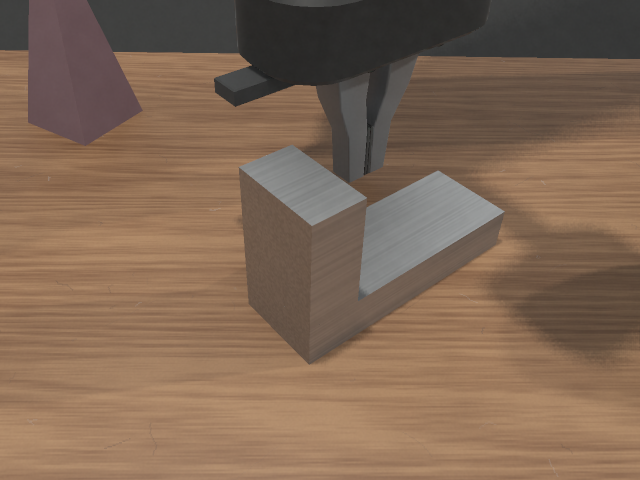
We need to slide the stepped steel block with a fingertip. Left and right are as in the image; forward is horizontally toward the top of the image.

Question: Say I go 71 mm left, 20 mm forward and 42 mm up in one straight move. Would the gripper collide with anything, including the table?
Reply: No.
